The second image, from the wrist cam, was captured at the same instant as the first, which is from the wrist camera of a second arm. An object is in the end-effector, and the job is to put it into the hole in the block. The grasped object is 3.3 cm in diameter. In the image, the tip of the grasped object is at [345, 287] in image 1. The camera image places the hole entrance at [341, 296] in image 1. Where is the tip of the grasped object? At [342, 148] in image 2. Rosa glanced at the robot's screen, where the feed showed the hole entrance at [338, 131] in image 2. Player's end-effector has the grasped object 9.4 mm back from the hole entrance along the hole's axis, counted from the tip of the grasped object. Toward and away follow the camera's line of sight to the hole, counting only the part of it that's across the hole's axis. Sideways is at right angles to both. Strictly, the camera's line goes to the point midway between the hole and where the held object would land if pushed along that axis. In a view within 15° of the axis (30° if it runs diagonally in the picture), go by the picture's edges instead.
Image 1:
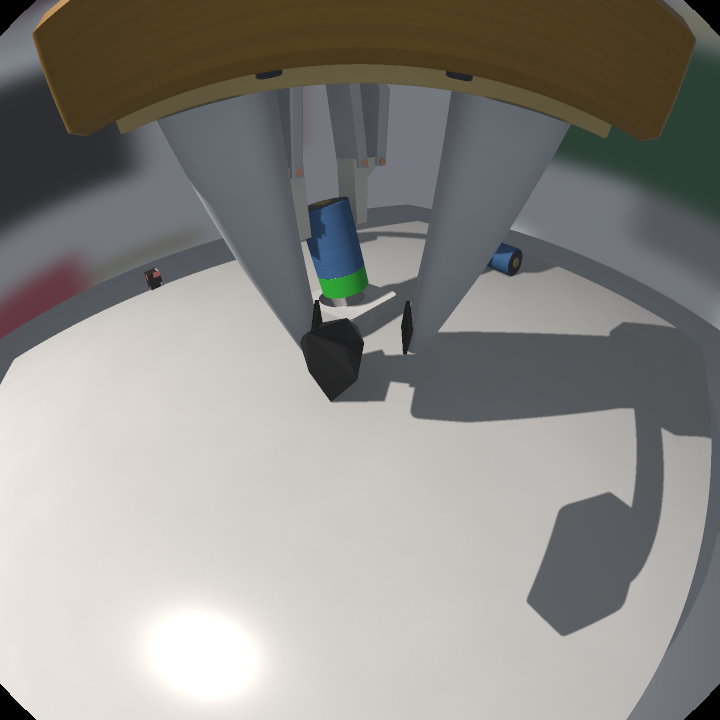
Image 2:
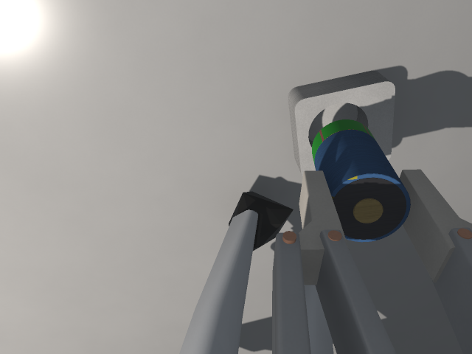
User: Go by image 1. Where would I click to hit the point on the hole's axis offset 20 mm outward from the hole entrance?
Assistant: [340, 271]
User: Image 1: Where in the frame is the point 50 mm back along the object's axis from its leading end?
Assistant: [326, 219]
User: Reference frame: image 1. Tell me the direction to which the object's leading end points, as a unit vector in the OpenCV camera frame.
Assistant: [0.22, 0.75, 0.62]
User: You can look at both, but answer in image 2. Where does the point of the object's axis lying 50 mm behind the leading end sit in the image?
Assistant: [361, 195]
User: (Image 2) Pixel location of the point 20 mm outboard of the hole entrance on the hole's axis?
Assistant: [350, 149]
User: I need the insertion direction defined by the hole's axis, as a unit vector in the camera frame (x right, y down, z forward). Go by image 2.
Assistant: [-0.09, -0.56, 0.82]
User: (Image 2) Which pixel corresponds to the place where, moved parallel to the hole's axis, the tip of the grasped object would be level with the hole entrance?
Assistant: [337, 139]
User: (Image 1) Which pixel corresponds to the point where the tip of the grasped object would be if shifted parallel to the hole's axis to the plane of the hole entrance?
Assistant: [346, 299]
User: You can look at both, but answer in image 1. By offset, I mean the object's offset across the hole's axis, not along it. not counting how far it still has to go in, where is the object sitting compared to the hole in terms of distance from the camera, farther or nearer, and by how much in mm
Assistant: nearer, 4.4 mm
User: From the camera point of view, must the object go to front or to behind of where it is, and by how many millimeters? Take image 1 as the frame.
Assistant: To behind, 4.4 mm
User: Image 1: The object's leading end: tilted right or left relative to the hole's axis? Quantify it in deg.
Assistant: Right, 11°
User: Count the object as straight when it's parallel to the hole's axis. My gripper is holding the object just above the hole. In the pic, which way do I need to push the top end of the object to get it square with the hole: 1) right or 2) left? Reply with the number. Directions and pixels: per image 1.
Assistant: 1
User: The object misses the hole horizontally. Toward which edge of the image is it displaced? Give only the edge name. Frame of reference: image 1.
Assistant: right
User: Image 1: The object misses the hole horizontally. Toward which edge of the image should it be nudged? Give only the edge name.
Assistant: left
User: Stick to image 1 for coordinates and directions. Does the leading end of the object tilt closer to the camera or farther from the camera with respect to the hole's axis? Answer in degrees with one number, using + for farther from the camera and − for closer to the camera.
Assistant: 1
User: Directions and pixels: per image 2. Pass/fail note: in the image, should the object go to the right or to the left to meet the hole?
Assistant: To the right
